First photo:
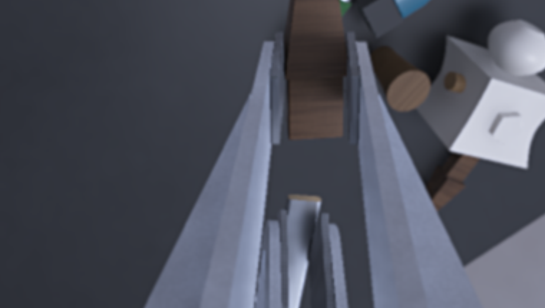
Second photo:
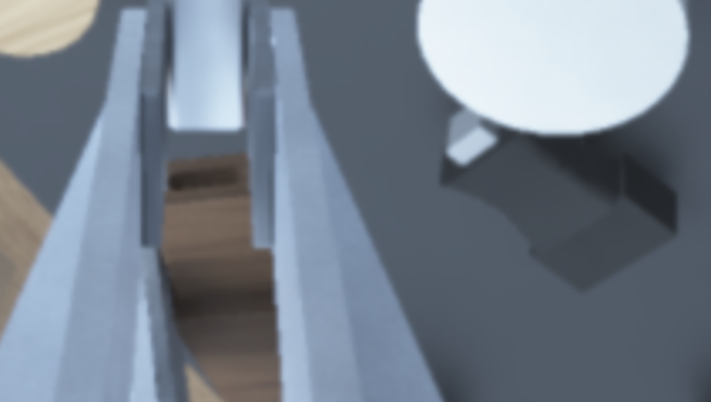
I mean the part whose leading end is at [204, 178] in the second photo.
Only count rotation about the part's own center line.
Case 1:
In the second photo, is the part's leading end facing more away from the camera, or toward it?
Toward
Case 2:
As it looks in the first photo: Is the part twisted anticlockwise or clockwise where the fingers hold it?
Anticlockwise
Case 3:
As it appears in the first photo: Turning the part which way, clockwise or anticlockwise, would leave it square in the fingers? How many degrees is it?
7 degrees clockwise
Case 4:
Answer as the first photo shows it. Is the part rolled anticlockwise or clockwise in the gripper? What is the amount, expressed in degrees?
7 degrees anticlockwise
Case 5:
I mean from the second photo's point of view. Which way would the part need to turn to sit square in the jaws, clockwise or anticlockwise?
Anticlockwise
